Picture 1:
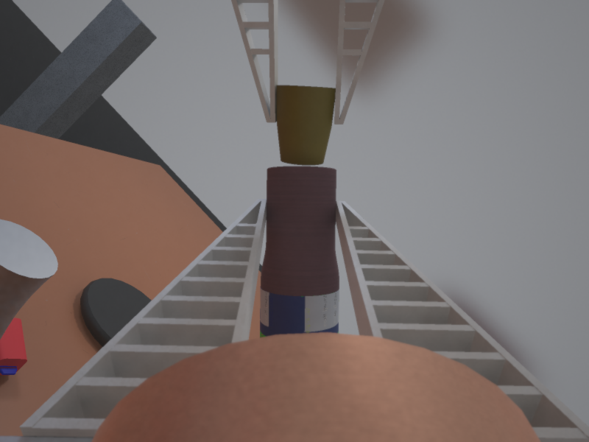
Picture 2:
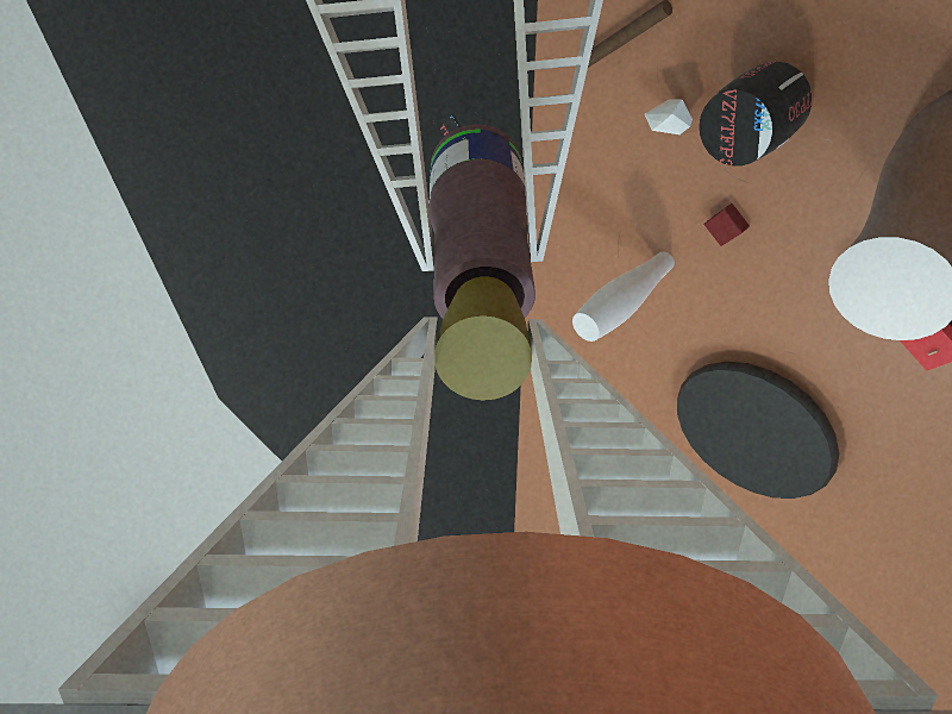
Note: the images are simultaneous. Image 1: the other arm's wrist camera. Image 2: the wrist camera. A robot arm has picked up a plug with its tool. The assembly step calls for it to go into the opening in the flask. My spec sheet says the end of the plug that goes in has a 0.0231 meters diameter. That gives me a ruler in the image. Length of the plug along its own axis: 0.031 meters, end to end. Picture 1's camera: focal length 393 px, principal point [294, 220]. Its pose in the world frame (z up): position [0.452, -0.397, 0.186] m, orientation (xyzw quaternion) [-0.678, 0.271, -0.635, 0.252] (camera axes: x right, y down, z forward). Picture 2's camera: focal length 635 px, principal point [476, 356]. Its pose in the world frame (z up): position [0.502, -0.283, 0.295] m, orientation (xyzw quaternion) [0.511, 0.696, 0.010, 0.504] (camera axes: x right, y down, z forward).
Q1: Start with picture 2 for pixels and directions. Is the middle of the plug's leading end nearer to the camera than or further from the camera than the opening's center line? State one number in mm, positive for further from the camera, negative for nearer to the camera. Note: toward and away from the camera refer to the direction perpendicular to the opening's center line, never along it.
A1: 0.0
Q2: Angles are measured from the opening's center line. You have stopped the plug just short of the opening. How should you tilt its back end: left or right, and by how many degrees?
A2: Right, 2.5°
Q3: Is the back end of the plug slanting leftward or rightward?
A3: It slants leftward.
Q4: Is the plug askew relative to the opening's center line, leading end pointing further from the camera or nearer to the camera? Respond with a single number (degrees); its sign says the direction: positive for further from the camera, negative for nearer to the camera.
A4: 15.0
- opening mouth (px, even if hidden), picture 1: [301, 169]
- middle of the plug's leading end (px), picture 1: [302, 161]
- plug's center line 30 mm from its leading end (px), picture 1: [306, 88]
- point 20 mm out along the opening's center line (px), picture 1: [302, 122]
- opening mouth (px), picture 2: [484, 298]
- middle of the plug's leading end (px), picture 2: [484, 305]
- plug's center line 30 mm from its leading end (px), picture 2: [483, 358]
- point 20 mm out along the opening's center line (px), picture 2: [487, 346]
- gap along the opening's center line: 3.3 mm
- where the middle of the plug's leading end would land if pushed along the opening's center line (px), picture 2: [484, 298]
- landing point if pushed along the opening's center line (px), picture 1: [301, 169]
